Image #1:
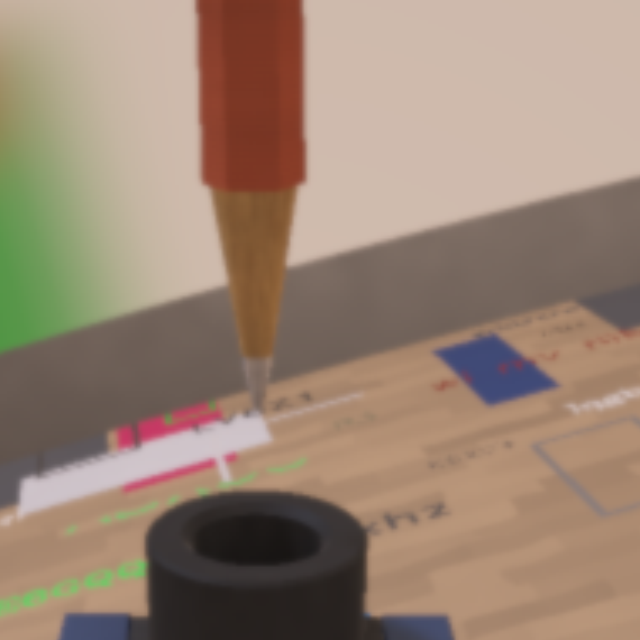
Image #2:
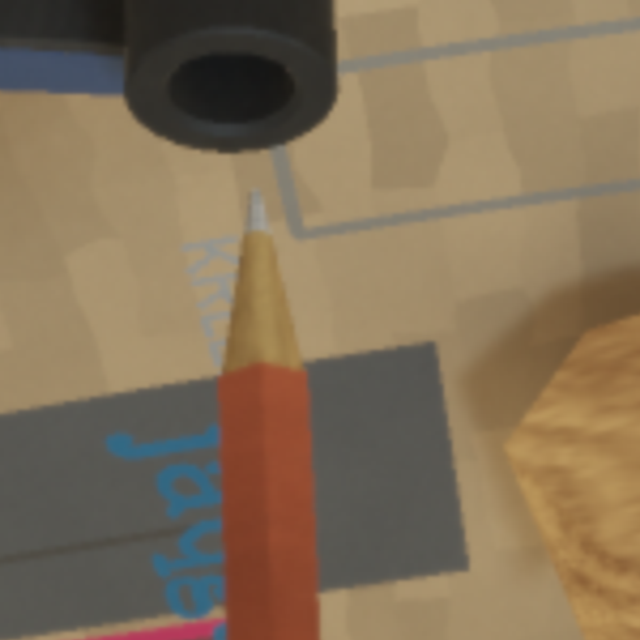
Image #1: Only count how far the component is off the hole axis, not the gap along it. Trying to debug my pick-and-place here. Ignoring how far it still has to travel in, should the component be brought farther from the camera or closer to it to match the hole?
Closer
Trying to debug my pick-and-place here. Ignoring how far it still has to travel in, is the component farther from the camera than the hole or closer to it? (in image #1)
Farther
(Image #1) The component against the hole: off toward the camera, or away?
away
